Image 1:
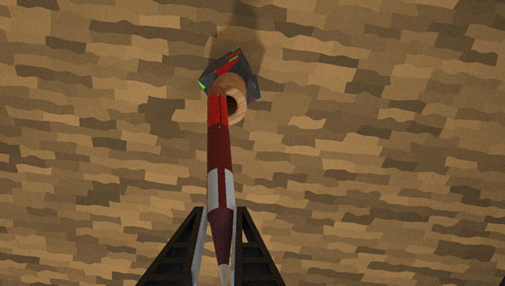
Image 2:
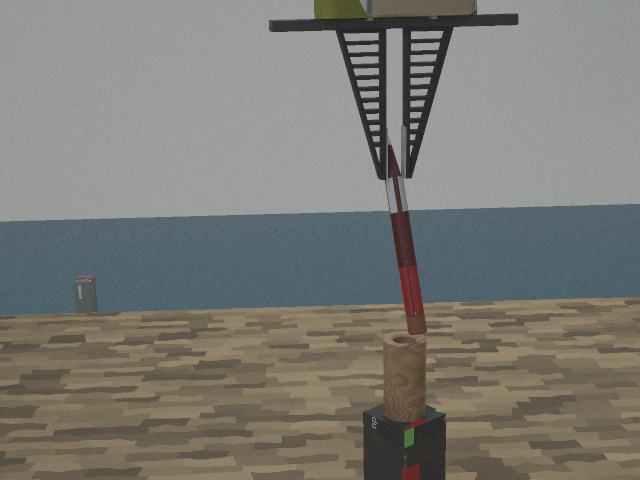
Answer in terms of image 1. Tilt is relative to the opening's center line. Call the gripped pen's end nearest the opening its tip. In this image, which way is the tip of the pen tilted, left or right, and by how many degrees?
Left, 9 degrees

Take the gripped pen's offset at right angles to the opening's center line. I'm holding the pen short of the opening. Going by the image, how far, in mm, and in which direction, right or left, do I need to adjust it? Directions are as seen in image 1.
7.5 mm, right

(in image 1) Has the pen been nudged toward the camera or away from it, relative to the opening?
Toward it

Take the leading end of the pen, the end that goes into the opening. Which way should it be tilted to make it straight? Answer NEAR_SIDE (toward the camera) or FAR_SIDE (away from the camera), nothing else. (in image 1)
FAR_SIDE

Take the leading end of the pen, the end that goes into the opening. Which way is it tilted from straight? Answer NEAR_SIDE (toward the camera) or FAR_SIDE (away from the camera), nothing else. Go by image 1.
NEAR_SIDE

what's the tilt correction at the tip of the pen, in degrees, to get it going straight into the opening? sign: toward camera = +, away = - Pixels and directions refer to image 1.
-14°
